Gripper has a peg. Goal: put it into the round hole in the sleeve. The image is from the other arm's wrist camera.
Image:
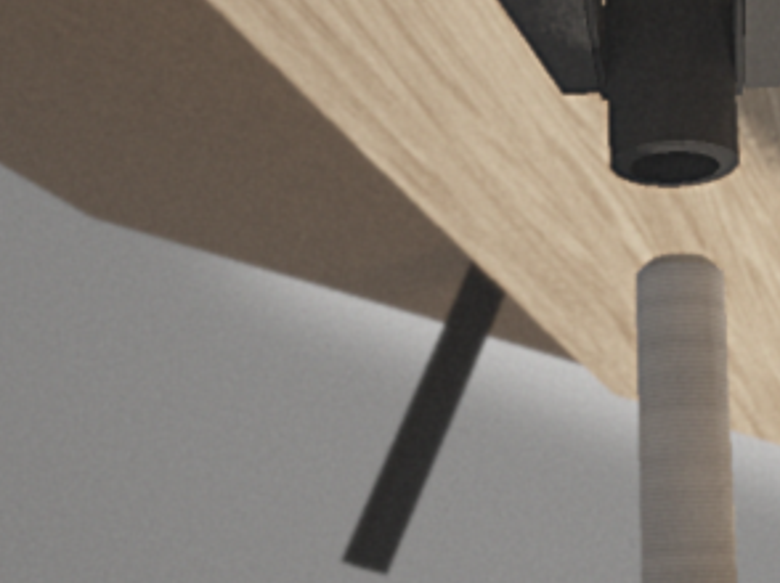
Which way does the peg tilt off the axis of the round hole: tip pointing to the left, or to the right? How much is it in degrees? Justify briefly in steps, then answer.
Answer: Tip at (679, 261)
30 mm back along its center line: (687, 517)
If it were straight, that would be at (689, 518)
The difference has a component of 2.4 px to the left
At about 8.92 px/mm, that's 2.4 / 8.92 = 0.3 mm
Its rear end leans asin(0.3 / 30) = 1° that way, so its tip points to the right
Answer: Right, 1°
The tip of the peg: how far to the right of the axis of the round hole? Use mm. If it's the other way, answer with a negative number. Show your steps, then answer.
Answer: Tip at (679, 261), round hole at (674, 167)
Gap along the axis ≈ 10.9 mm
Pushed straight in, it lands at (675, 174)
Its miss has a component of 1.0 px to the right
Scale that way ≈ 8.33 px/mm
Offset = 1.0 / 8.33 = 0.1 mm
Answer: 0.1
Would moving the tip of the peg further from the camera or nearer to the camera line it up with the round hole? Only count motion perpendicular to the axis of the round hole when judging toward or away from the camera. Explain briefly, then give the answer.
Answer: Tip at (679, 261), round hole at (674, 167)
Gap along the axis ≈ 10.9 mm
Pushed straight in, it lands at (675, 174)
Its miss has a component of 7.4 px further from the camera
Scale that way ≈ 2.81 px/mm
Offset = 7.4 / 2.81 = 2.6 mm
Answer: Nearer
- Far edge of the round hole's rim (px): (675, 182)
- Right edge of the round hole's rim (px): (720, 166)
